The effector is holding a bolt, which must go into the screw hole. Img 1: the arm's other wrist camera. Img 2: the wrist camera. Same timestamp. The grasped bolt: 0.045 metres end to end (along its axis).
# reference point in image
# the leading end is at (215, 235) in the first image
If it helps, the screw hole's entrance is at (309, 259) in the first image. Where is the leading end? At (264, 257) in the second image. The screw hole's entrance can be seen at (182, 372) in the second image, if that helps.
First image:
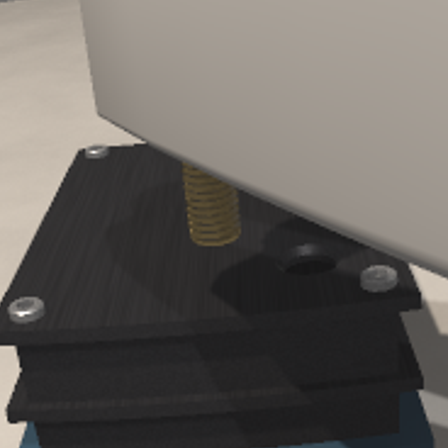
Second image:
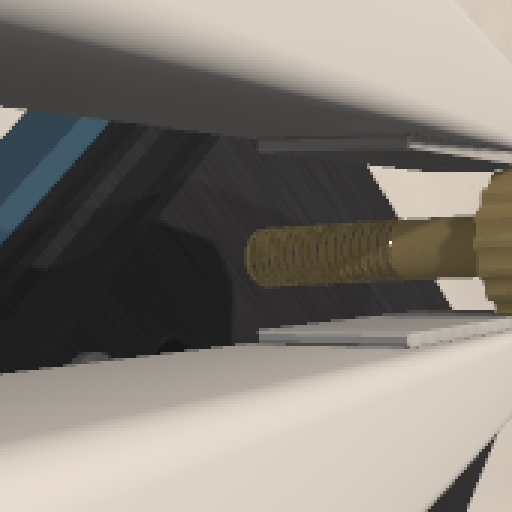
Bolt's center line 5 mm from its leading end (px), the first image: (212, 206)
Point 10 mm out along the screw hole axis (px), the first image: (304, 202)
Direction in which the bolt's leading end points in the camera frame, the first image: [0.10, 0.97, 0.23]
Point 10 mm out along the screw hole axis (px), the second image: (246, 372)
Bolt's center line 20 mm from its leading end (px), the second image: (392, 250)
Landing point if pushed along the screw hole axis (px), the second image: (211, 259)
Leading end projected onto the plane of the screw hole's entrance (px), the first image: (222, 285)

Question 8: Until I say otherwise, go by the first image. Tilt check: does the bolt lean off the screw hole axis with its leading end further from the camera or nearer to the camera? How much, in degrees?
2° further

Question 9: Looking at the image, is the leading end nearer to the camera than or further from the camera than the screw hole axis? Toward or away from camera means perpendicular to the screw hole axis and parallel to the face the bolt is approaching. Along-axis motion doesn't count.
Nearer

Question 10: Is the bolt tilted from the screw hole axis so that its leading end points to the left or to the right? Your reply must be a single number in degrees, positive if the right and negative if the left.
-1

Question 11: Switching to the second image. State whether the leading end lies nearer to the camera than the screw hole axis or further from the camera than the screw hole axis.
Further
